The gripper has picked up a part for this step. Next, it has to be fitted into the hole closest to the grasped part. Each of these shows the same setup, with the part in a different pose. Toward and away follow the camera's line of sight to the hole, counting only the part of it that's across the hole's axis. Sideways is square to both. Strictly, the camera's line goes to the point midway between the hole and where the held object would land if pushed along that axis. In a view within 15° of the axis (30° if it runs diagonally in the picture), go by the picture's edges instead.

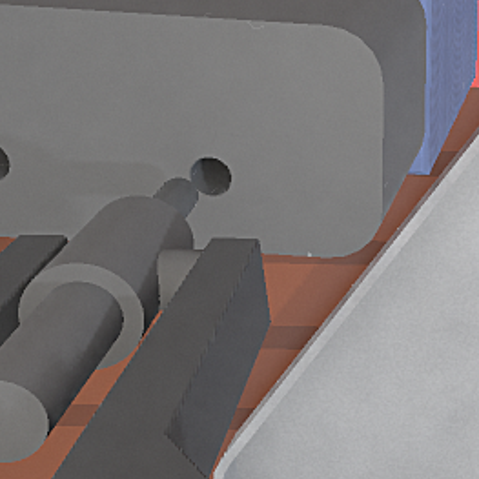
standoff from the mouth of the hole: 3.8 mm

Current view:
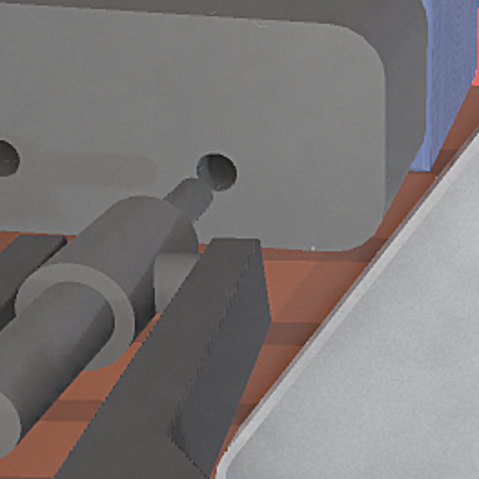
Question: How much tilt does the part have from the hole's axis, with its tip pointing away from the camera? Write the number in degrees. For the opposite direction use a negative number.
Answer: 0
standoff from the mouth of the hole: 6.2 mm

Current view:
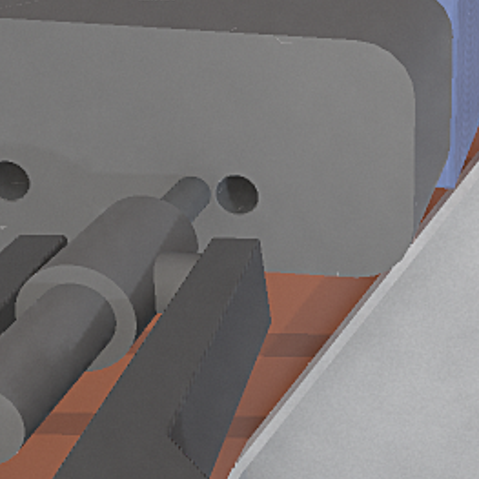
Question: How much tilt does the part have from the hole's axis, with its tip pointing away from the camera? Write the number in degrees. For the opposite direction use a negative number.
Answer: 0
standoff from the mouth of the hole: 0.2 mm

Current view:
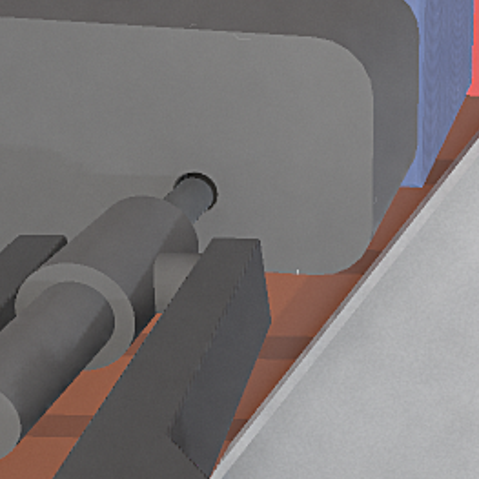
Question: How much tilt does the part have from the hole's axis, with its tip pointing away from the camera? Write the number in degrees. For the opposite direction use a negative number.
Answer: 0
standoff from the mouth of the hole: 0.2 mm

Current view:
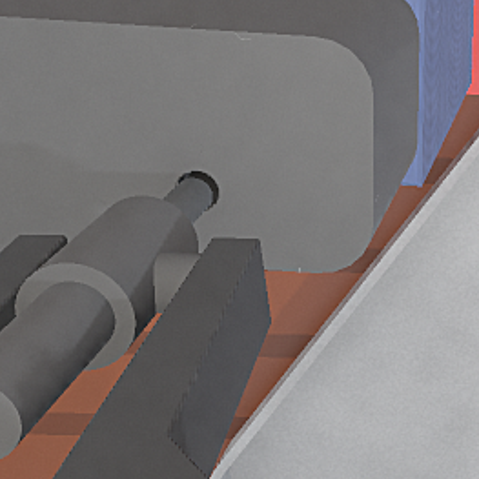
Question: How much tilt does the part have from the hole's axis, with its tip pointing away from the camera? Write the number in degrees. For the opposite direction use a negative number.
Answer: 0
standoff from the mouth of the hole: 0.9 mm

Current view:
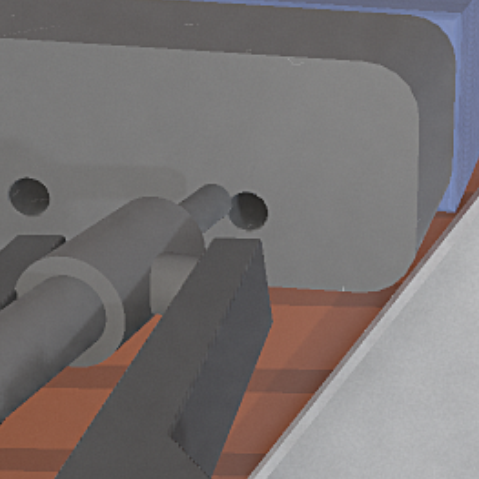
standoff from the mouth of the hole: 4.7 mm

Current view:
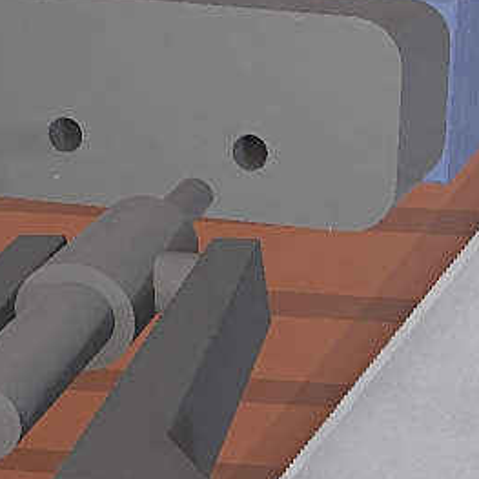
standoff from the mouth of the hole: 20.6 mm
